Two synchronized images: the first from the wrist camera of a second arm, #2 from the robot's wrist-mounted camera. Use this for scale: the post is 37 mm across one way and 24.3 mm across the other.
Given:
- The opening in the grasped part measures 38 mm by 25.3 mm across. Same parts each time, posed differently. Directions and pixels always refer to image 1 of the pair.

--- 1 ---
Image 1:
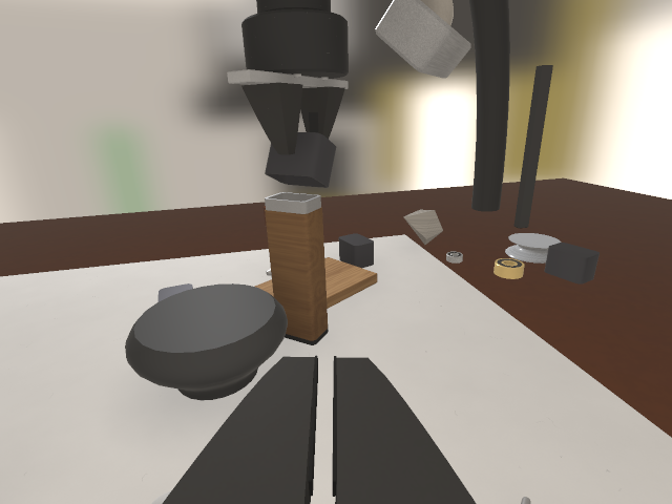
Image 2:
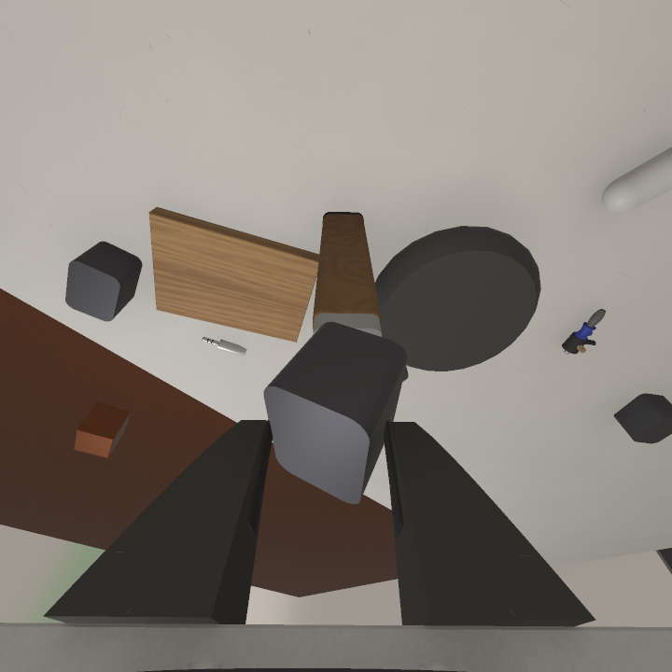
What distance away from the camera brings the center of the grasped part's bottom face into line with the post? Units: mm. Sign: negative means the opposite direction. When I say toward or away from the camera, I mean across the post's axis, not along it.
7
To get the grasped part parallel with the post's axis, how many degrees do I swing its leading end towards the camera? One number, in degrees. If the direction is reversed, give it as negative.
-22
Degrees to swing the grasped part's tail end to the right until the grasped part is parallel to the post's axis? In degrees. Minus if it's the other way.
-15
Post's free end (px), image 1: (292, 196)

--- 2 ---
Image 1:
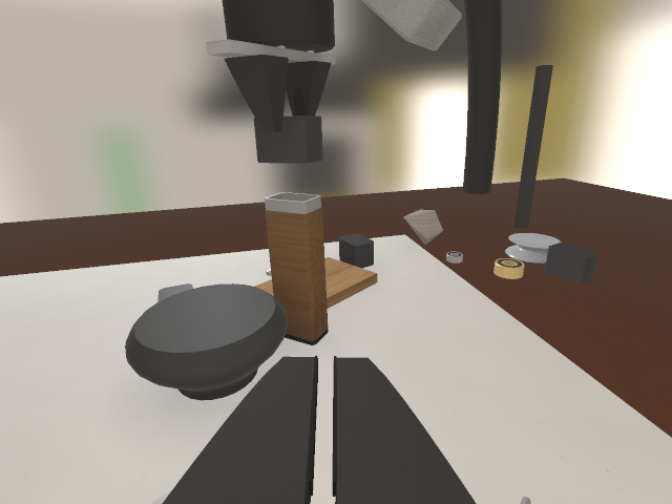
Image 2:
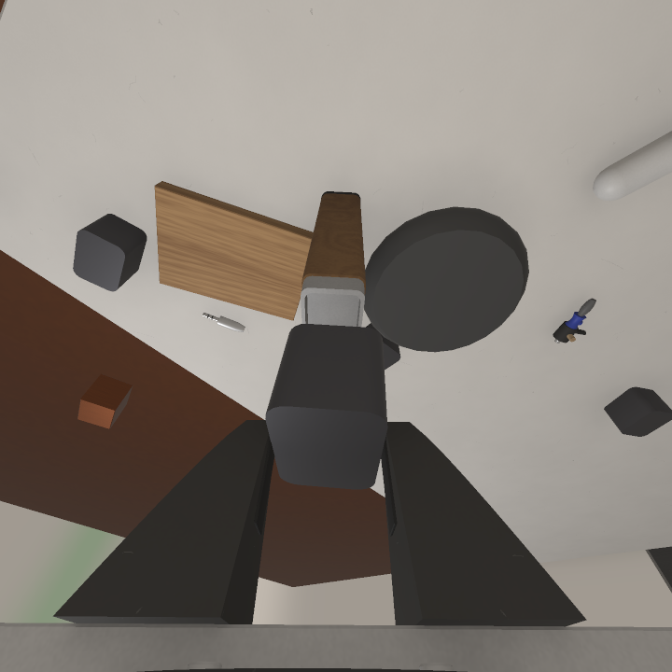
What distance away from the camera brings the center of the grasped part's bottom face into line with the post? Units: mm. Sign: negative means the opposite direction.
3
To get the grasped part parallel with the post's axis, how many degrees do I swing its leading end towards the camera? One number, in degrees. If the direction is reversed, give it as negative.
-2
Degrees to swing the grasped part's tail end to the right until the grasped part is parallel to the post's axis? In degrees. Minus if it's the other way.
0
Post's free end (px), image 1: (292, 196)

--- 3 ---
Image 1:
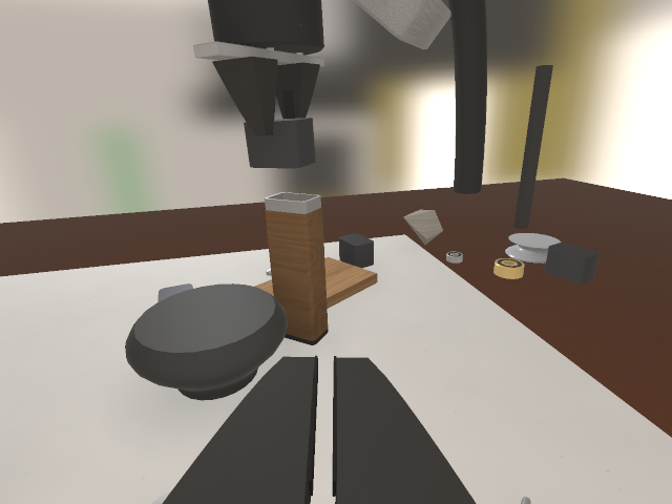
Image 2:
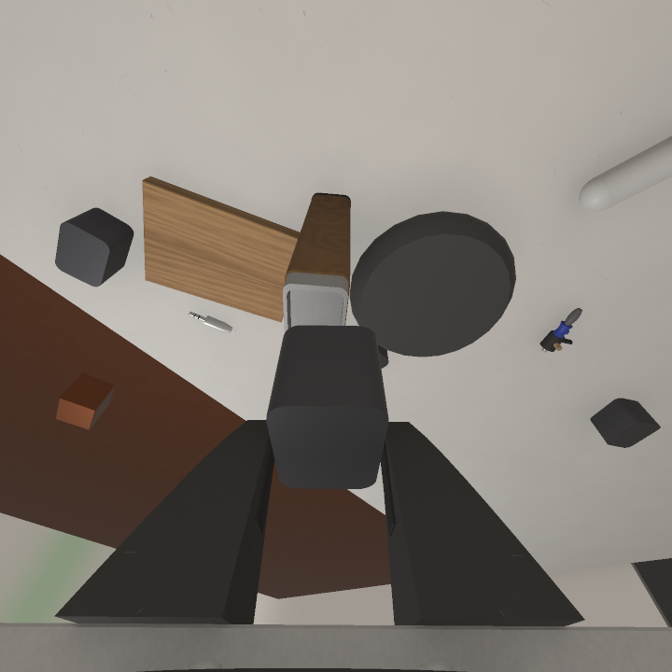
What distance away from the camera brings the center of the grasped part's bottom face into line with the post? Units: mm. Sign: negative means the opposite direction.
6
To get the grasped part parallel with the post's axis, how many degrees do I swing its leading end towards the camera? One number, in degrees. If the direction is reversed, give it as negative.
1
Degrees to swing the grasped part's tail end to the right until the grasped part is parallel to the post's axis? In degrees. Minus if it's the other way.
2
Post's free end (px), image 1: (292, 196)
